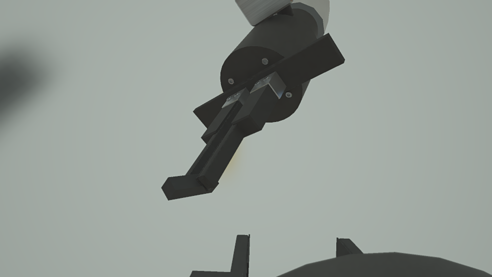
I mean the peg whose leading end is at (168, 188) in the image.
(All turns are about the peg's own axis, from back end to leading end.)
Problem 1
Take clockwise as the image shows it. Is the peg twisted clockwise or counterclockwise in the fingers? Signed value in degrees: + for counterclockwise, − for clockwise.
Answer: +27

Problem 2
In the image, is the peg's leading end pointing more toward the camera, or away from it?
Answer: toward
